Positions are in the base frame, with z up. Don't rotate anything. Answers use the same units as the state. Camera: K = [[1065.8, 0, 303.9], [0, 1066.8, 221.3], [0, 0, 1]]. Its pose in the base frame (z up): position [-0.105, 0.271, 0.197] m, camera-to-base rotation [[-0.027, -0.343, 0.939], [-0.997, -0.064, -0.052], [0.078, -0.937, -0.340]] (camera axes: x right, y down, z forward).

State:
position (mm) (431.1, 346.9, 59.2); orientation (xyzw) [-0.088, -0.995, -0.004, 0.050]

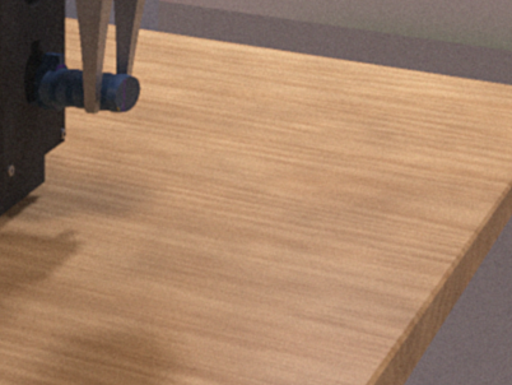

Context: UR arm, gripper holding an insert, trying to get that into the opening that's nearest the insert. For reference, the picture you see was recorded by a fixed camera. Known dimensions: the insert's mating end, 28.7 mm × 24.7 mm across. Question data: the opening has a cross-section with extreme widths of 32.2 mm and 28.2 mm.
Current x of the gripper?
431.1
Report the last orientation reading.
[-0.088, -0.995, -0.004, 0.050]
